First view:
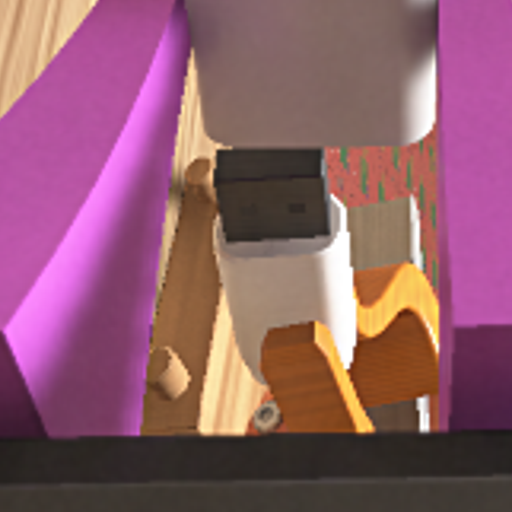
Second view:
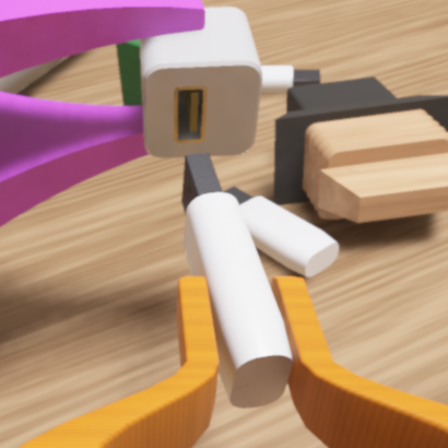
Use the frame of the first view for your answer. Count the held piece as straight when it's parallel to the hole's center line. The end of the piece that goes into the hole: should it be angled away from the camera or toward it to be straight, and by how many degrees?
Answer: Away from the camera, 7°

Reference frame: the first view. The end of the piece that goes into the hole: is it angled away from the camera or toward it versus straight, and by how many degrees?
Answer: Toward the camera, 7°

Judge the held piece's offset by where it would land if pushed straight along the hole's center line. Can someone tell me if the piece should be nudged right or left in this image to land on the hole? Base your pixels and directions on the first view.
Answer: It should be nudged right.

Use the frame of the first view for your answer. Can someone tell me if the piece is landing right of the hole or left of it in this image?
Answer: It's landing left of it.

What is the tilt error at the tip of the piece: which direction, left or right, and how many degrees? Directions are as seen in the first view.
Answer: Left, 2°

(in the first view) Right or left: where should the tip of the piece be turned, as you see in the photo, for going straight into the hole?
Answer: right
